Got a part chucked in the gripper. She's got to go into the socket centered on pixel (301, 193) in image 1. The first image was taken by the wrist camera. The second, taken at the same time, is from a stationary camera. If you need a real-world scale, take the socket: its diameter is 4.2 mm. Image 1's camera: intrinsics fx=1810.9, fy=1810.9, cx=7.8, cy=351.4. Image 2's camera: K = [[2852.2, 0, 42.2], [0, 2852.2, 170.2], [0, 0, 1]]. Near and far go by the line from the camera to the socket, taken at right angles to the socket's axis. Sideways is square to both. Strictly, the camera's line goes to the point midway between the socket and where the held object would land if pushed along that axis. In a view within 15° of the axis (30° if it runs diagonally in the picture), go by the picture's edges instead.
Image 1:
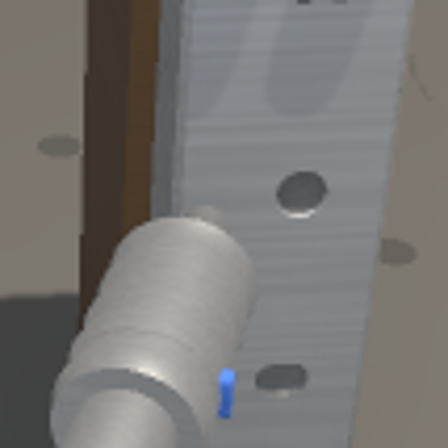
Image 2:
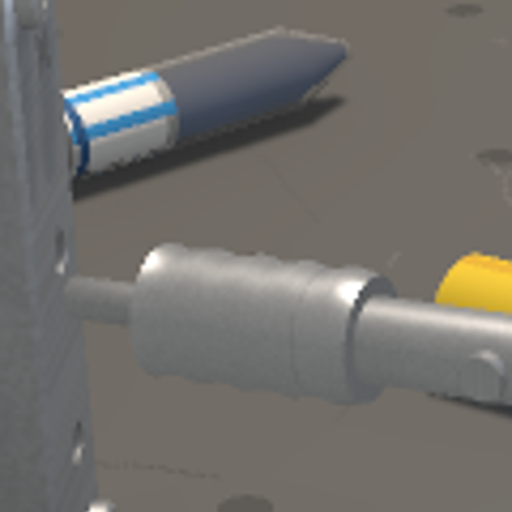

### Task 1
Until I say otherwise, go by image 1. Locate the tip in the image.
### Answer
(205, 224)

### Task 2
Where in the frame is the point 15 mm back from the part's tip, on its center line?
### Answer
(168, 321)

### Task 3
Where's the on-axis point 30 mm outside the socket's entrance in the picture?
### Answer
(392, 412)

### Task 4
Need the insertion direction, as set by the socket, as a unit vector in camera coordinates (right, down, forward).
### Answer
[-0.08, -0.58, 0.81]

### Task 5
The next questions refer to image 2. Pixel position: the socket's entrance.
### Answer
(60, 251)

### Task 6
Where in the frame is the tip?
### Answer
(73, 296)

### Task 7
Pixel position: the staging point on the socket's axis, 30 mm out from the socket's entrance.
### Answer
(387, 249)

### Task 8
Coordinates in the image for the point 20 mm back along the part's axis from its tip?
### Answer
(271, 325)

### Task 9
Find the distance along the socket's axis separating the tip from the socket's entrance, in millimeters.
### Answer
2.7

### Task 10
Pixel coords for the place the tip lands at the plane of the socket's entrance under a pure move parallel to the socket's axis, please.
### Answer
(43, 297)

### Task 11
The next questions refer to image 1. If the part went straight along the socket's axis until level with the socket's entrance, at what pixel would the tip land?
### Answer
(200, 207)

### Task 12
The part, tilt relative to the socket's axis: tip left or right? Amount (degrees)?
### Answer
19° right

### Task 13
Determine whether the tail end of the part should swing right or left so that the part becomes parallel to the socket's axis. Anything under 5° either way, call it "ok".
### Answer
Right

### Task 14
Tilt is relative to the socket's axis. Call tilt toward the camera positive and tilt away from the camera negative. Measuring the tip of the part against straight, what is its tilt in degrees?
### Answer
-9°

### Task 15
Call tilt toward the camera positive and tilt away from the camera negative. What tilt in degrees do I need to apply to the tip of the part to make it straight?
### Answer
+9°

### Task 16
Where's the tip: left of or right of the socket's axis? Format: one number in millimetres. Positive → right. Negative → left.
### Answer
-8.3

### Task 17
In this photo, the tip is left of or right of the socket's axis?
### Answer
Left
